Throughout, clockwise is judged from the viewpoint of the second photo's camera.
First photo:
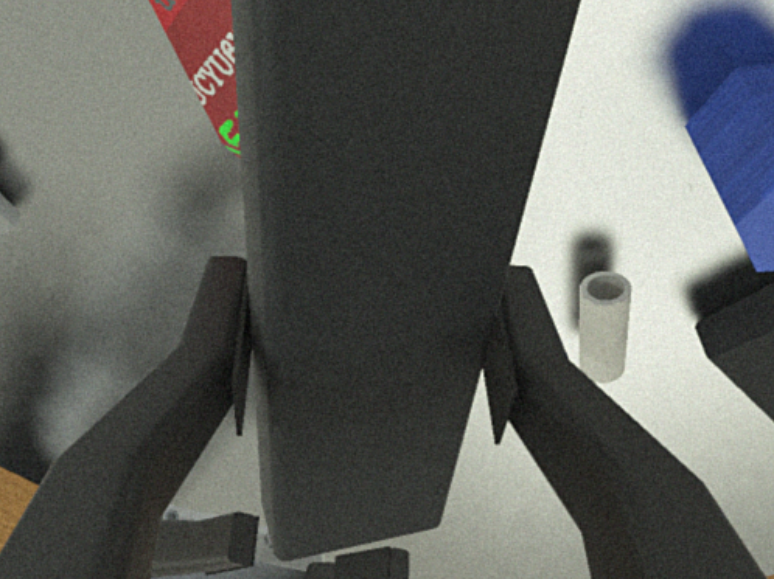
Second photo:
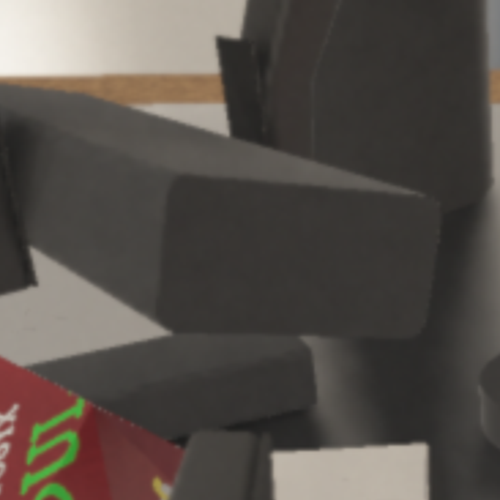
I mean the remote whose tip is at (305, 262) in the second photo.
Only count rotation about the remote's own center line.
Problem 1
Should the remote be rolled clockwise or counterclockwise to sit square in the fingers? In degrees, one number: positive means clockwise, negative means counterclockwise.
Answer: -16
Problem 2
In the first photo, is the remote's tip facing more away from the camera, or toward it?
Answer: Away
